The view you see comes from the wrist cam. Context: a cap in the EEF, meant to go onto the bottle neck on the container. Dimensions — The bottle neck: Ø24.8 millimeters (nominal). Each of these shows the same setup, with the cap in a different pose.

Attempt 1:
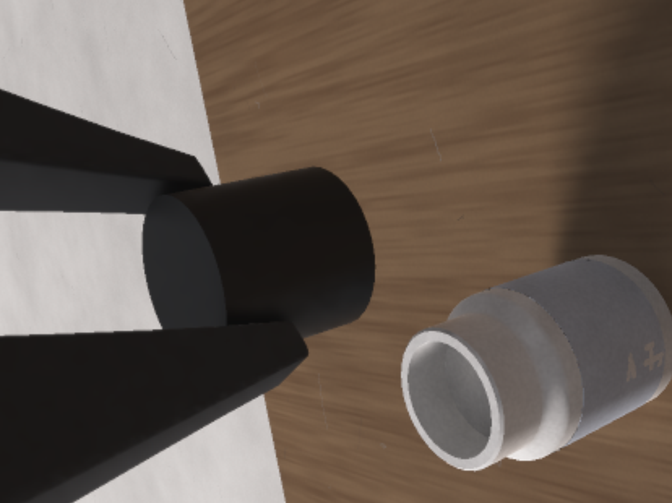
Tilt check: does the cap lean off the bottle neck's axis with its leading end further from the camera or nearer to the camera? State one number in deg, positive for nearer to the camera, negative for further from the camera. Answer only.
0

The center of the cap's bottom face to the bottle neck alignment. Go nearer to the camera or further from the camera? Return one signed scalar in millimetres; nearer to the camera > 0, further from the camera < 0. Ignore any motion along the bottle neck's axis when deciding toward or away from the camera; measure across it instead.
10

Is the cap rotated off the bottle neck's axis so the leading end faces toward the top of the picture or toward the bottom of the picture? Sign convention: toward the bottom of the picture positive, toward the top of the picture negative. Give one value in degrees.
0
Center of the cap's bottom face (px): (326, 246)

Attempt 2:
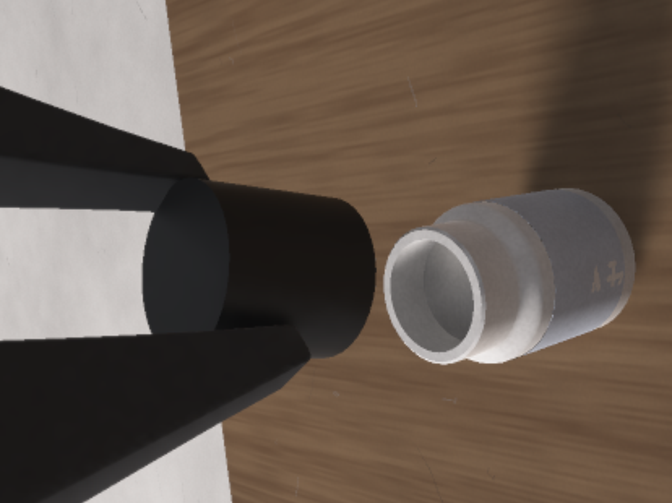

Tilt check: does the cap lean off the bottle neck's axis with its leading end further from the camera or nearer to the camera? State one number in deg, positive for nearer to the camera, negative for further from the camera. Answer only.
0

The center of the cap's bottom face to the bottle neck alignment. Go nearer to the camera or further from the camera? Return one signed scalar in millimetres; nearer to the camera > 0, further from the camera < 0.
10

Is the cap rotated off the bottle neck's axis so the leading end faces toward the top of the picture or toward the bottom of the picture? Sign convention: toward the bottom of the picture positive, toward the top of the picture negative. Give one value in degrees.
12
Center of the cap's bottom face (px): (325, 277)

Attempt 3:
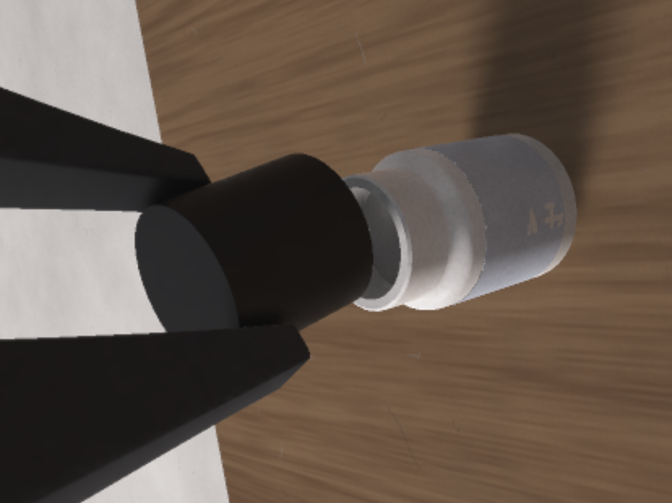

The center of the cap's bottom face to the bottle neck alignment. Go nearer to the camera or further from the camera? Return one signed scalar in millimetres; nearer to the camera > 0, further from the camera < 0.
3

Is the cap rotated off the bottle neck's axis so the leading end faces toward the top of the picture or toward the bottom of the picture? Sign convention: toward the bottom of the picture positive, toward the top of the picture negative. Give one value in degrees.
-10
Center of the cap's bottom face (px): (317, 230)

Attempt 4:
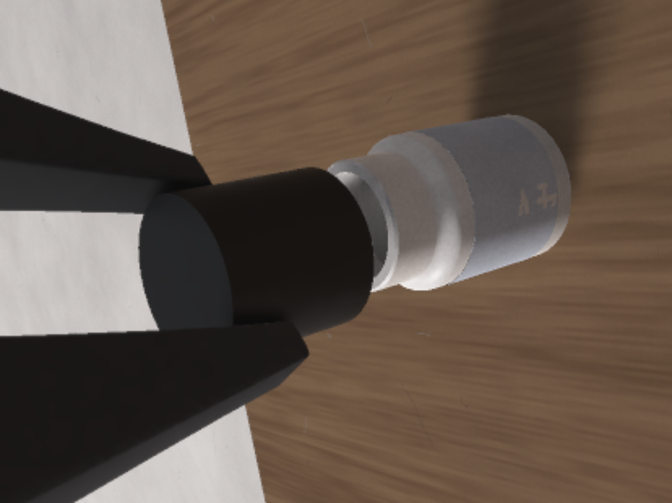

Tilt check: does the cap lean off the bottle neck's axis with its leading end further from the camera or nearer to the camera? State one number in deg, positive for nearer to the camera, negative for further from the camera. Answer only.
-4

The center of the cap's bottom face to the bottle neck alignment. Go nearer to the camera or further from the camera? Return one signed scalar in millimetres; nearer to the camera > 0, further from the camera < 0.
-2

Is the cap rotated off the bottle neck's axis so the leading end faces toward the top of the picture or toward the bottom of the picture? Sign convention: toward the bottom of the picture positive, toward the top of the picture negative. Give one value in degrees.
0
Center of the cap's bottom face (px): (321, 246)

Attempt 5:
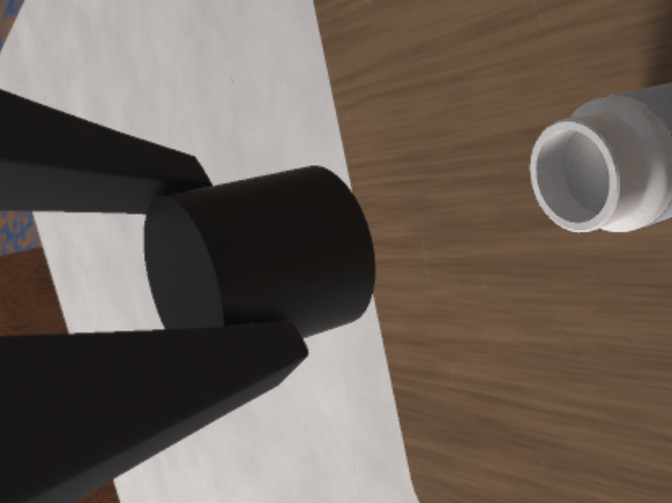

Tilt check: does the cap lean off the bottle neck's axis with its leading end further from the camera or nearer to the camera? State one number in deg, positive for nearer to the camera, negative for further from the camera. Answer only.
0

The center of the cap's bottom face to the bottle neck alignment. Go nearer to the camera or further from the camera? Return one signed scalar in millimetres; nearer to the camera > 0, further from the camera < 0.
0

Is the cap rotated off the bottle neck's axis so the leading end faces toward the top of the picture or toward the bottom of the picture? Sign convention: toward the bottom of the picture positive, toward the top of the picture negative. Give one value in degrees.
1
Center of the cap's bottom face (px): (328, 244)

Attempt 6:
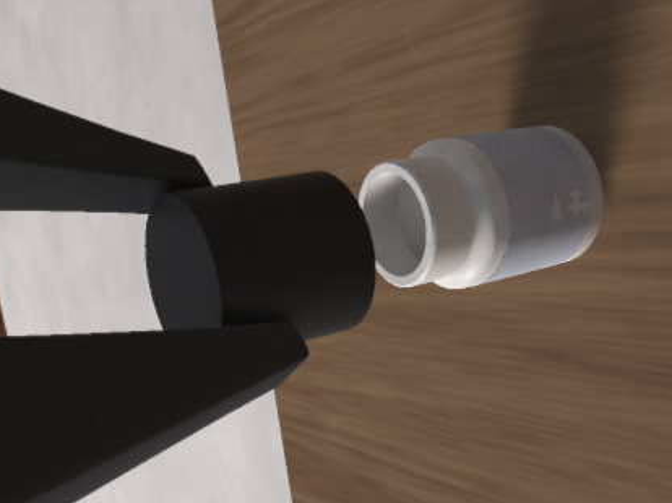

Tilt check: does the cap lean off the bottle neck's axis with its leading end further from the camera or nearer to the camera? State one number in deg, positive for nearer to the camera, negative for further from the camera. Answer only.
0

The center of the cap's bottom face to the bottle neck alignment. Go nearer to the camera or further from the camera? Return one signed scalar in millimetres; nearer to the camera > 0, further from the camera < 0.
-7

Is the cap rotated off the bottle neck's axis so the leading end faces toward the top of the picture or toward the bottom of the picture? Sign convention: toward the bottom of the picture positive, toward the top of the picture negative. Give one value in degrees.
0
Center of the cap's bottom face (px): (329, 250)
